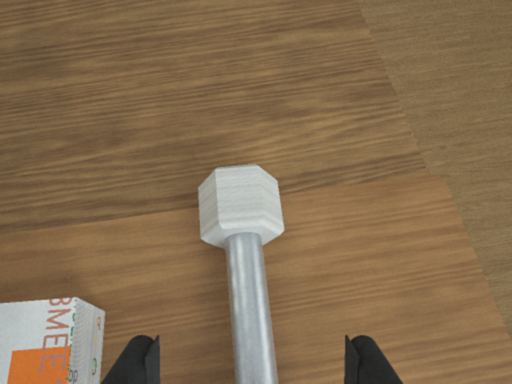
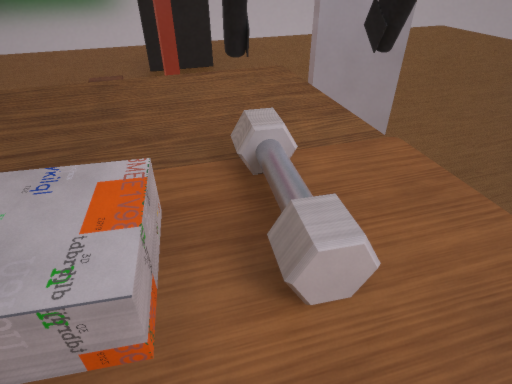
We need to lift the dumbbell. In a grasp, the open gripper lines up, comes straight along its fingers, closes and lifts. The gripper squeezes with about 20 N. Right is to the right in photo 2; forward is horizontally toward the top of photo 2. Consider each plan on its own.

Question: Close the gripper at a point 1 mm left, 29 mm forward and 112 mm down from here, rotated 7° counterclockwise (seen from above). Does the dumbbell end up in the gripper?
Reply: Yes.

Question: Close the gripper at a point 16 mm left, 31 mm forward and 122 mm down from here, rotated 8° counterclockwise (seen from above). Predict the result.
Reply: It's held firmly, and lifts cleanly.

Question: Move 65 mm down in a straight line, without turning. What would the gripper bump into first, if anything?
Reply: Nothing

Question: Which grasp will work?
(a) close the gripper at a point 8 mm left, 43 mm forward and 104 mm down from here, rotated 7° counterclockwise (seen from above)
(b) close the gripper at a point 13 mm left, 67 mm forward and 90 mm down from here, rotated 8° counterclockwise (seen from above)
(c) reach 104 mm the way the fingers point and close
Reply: (a)

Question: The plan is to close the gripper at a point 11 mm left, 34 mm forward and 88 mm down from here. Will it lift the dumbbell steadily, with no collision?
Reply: No

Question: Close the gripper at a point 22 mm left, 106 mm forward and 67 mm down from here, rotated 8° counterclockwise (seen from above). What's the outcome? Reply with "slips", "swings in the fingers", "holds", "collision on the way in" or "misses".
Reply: misses

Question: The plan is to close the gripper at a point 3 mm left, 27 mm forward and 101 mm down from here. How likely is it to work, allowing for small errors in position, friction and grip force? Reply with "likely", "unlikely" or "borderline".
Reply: borderline

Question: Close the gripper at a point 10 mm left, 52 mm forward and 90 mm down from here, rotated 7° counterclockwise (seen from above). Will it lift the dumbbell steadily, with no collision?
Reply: No

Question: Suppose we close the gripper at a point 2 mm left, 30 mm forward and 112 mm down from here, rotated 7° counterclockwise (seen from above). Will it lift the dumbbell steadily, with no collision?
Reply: Yes

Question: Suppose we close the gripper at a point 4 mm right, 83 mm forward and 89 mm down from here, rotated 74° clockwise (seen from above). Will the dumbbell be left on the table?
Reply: Yes.

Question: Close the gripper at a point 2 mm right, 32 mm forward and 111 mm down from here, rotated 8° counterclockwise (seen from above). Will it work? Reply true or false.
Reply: true

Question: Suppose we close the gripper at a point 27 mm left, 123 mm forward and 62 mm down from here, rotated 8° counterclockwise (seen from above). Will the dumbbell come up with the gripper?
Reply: No

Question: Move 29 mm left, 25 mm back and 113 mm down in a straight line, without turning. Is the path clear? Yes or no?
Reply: No
